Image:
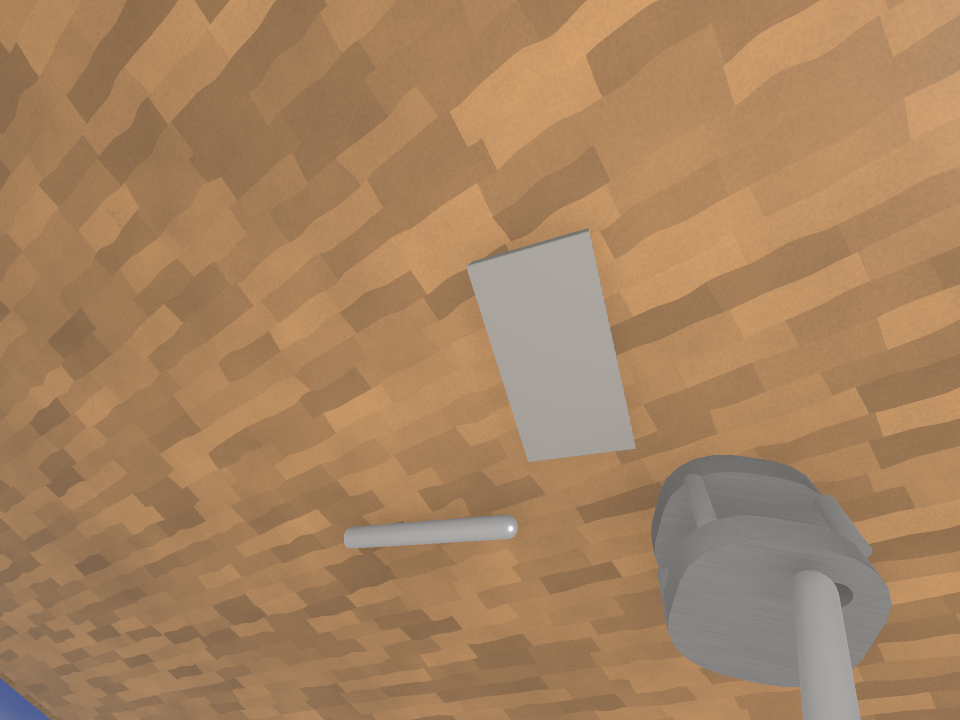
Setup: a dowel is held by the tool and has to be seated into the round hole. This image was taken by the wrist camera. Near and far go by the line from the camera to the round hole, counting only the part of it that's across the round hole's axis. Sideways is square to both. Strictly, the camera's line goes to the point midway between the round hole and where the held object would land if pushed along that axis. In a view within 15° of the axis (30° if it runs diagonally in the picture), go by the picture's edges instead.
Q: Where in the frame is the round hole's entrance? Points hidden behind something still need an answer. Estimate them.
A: [830, 595]
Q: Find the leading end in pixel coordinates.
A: [812, 575]
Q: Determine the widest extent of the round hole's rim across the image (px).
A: 44 px
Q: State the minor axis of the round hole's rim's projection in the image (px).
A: 26 px
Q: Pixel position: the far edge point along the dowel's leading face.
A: [816, 581]
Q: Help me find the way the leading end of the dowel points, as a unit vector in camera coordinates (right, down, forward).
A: [0.47, -0.47, 0.75]
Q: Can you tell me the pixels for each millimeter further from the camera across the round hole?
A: 3.4
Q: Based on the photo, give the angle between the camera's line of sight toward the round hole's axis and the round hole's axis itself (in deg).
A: 53°
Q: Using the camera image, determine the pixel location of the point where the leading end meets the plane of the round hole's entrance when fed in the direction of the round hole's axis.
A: [809, 569]
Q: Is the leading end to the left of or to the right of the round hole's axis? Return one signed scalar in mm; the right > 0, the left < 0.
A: -1.1
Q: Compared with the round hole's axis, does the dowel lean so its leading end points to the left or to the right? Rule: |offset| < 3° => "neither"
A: right
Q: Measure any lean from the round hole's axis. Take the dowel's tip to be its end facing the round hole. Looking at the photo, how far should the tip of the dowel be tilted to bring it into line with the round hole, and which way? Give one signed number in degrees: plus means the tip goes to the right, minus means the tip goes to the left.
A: -17°
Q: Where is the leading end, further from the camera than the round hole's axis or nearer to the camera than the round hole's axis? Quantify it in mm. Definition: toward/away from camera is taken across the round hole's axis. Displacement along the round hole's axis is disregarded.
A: nearer, 9.2 mm
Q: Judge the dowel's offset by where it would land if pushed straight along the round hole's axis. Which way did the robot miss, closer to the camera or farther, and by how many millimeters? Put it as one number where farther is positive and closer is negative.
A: -9.2 mm
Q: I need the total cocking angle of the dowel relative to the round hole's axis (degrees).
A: 17°
